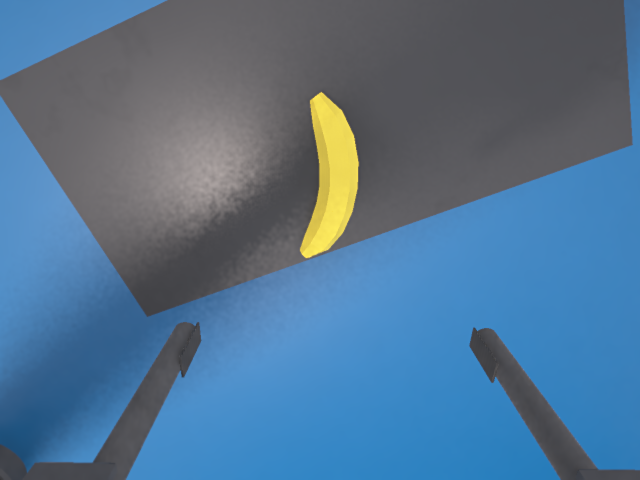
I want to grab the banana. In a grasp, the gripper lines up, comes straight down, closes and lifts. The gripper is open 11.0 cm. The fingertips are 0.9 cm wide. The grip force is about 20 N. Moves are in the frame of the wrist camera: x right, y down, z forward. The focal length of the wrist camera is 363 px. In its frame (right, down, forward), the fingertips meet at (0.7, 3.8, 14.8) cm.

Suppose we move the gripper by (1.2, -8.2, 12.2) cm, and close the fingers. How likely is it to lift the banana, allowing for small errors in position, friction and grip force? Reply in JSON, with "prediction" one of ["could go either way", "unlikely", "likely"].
{"prediction": "could go either way"}
